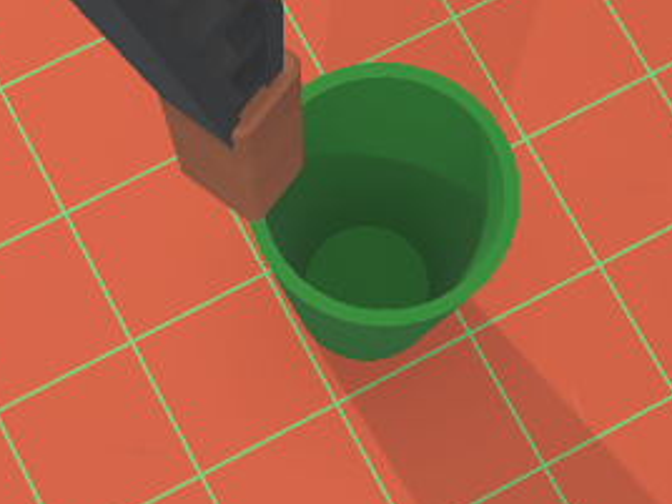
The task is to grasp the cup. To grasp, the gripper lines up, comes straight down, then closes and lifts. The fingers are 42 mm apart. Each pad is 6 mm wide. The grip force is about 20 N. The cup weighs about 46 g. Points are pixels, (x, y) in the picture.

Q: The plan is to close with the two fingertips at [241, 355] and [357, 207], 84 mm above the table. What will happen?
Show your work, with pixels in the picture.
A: Way in: clear.
The fingers overlap it by 4 mm from their tips.
Width at the pads: 4 mm
Once gripped, the pads press on it about 5° from head-on.
Weight: about 46 g
Center of mass: [373, 248], 28 mm horizontally from the middle of where it's gripped
The pads can hold that.
Answer: It's held firmly, and lifts cleanly.
